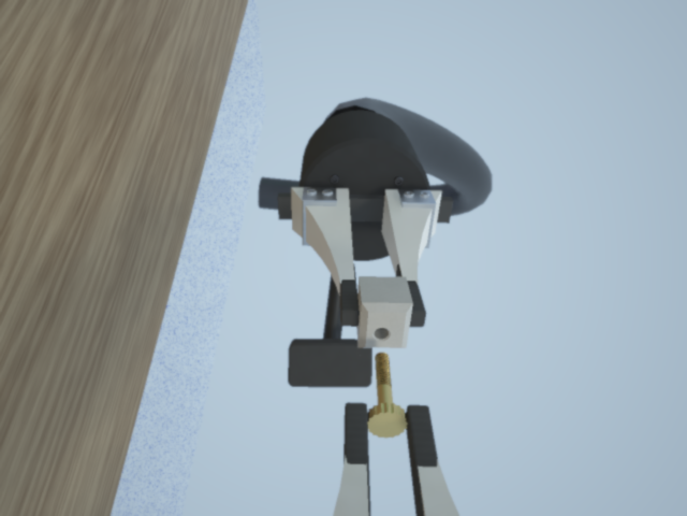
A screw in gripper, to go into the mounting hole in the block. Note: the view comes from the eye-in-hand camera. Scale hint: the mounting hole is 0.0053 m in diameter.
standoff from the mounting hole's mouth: 7.9 mm
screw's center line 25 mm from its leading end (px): (386, 417)

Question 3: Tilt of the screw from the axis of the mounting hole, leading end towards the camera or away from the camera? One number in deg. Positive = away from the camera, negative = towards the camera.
-1.2

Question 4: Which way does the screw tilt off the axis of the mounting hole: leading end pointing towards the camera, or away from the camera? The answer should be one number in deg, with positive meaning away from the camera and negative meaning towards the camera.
-1.2

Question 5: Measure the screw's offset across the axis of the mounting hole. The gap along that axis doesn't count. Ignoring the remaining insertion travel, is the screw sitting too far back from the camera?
Yes.

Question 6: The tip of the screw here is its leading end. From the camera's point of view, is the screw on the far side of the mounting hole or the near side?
The far side
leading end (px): (381, 356)

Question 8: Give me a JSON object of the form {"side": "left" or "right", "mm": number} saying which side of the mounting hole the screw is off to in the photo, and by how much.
{"side": "left", "mm": 1.1}

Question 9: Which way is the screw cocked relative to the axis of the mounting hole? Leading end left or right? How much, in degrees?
right, 2.8°
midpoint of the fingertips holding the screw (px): (386, 411)
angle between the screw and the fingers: 0.0°
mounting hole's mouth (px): (381, 334)
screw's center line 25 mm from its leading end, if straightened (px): (390, 415)
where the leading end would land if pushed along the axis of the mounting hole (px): (379, 341)
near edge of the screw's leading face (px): (381, 351)
